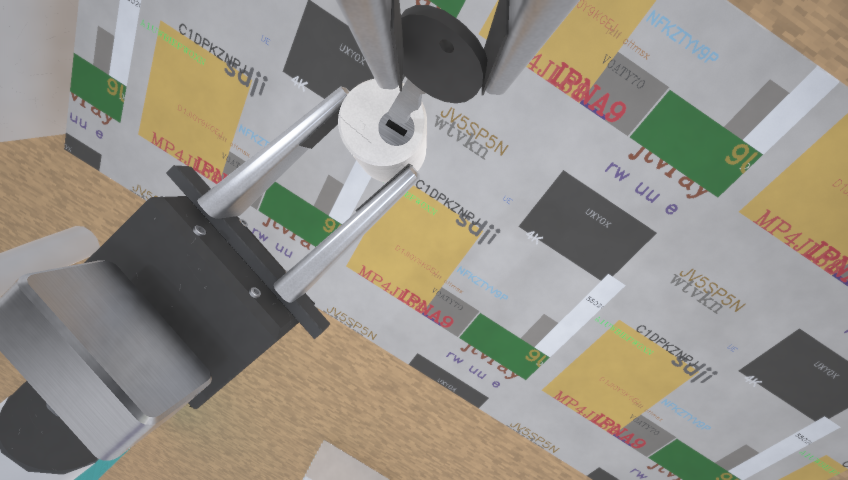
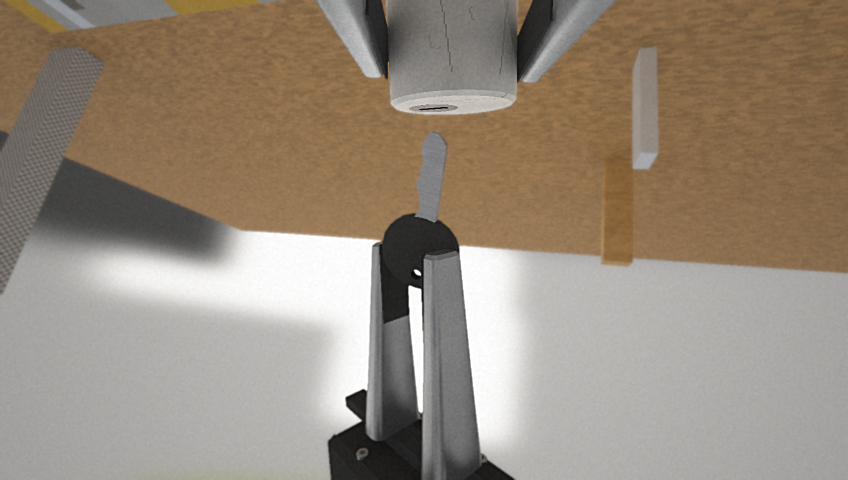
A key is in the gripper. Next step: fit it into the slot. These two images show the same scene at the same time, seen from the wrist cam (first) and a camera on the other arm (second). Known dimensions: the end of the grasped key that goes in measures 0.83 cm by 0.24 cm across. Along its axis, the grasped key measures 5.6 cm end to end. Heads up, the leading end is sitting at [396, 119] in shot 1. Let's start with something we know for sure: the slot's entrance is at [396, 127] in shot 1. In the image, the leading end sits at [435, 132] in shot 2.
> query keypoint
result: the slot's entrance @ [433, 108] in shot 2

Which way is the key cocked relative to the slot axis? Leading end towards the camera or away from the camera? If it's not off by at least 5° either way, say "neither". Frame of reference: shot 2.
Towards
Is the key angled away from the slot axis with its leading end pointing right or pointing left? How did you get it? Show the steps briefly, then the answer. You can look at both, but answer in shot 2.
Leading end at [435, 132]
50 mm back along its center line: [417, 271]
If it were straight, that would be at [439, 292]
The difference has a component of 22.4 px left
At about 2.93 px/mm, that's 22.4 / 2.93 = 7.6 mm
Its back end leans asin(7.6 / 50) = 9° that way, so its leading end points right
Answer: Right
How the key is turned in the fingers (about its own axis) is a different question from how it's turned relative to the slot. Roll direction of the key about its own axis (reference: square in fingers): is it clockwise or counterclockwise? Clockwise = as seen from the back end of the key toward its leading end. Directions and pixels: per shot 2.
Clockwise
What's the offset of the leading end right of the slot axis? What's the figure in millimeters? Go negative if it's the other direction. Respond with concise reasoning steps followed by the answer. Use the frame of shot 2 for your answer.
Leading end at [435, 132], slot at [433, 108]
Gap along the axis ≈ 6.7 mm
Pushed straight in, it lands at [435, 109]
Its miss has a component of 1.6 px right
Scale that way ≈ 3.41 px/mm
Offset = 1.6 / 3.41 = 0.5 mm
Answer: 0.5
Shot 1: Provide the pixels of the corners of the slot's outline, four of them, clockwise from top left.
[388, 119], [407, 130], [403, 136], [385, 124]
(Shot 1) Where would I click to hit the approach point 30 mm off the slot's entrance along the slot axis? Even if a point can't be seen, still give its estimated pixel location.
[389, 98]
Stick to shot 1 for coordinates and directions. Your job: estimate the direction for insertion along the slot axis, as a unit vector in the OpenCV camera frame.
[-0.03, 0.02, 1.00]
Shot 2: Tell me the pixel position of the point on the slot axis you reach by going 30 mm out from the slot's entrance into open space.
[436, 210]
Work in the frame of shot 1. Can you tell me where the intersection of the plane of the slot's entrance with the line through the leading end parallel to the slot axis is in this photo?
[398, 124]
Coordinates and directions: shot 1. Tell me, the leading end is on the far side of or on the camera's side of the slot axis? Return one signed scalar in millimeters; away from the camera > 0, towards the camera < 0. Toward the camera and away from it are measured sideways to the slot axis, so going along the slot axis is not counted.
1.0
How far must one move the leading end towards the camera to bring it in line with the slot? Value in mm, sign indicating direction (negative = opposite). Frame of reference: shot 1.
1.0
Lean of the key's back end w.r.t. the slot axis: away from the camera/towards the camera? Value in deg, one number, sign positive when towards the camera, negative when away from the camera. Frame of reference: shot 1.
0
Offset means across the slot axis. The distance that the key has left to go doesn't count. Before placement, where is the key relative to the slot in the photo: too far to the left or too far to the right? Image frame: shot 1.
It's too far to the right.
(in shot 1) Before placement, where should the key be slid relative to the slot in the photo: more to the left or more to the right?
It should be slid more to the left.
